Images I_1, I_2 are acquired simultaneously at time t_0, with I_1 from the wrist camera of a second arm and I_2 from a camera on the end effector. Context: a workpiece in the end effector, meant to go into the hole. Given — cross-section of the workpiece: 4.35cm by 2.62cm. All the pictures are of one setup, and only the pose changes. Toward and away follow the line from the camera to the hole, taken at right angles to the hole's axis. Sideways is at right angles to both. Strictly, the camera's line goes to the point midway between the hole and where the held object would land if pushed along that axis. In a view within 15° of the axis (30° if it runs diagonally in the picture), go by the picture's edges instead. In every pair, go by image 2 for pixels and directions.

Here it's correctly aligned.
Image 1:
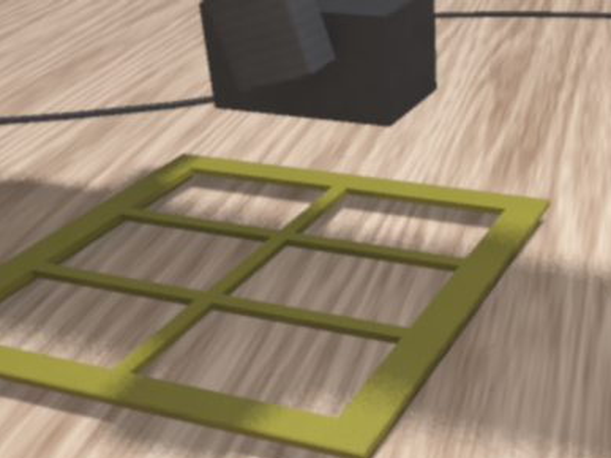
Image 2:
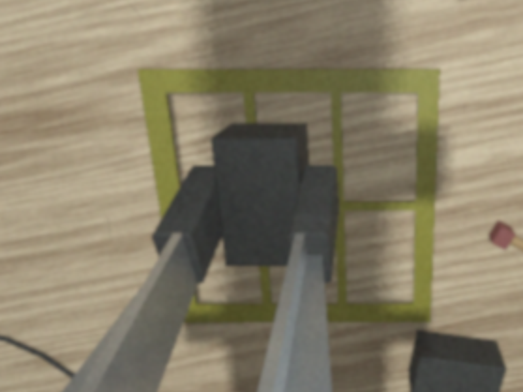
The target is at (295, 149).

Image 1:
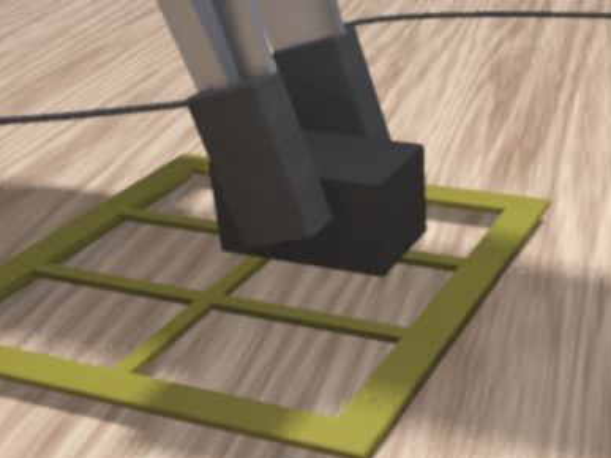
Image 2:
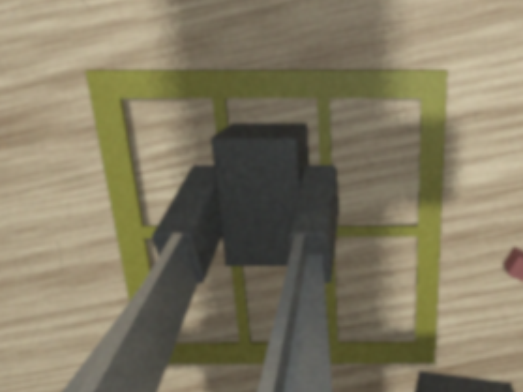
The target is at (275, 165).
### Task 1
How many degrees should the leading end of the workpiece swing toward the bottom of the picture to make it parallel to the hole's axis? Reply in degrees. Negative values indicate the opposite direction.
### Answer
0
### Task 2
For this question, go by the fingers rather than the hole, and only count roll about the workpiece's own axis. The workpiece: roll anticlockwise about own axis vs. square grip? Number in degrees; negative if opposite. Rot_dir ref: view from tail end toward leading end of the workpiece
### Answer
0
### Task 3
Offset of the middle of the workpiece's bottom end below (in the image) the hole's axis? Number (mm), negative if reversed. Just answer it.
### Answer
3
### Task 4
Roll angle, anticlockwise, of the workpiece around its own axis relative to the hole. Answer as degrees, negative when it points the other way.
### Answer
0
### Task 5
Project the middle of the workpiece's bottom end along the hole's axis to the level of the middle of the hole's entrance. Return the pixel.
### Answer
(280, 173)
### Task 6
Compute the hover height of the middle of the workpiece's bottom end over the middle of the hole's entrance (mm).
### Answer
11 mm

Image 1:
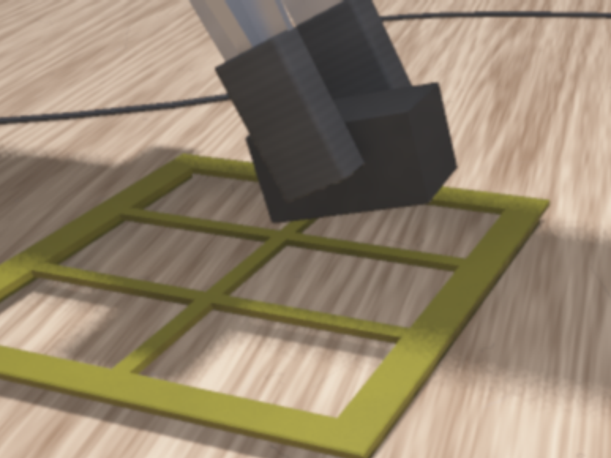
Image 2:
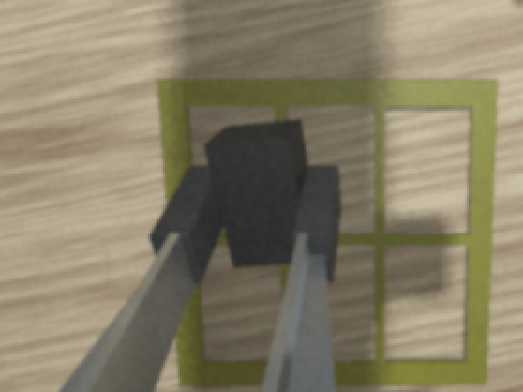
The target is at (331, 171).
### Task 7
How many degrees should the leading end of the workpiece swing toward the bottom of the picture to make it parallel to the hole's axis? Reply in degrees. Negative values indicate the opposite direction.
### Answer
13
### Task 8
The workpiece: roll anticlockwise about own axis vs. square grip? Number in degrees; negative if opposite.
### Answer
5
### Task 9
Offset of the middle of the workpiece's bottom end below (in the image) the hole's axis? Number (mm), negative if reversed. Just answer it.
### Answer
1
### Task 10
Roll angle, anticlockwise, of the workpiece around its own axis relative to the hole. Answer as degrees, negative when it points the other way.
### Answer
5
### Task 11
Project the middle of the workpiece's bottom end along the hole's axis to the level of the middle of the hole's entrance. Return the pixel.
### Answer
(283, 174)
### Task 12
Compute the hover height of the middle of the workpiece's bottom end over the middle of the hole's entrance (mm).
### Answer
15 mm

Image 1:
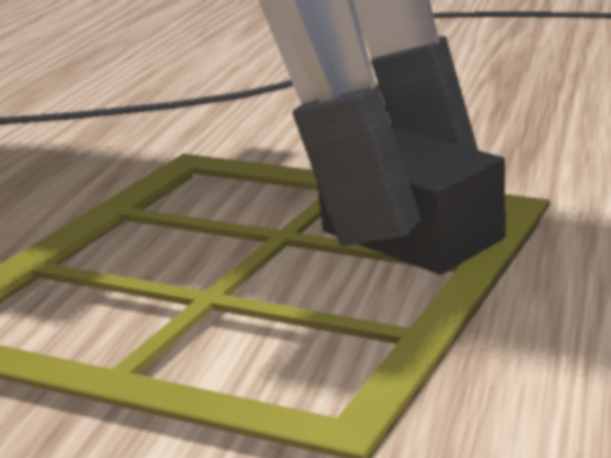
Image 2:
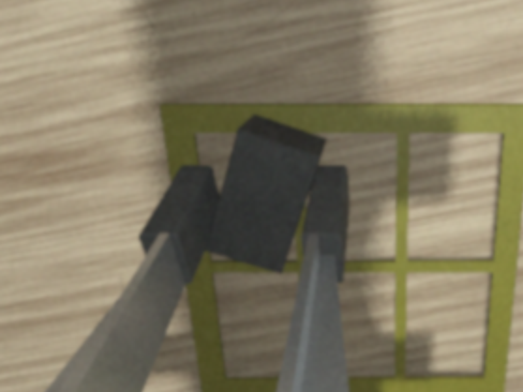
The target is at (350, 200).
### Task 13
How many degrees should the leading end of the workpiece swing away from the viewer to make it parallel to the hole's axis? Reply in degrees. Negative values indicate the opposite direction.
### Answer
0
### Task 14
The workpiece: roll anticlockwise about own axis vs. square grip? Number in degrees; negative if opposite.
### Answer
-20
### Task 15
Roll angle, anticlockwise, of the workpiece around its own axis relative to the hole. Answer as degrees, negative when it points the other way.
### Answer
-20
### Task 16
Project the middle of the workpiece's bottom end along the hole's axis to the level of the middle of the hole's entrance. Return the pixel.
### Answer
(274, 180)
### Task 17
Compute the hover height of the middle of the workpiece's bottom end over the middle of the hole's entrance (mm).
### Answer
1 mm
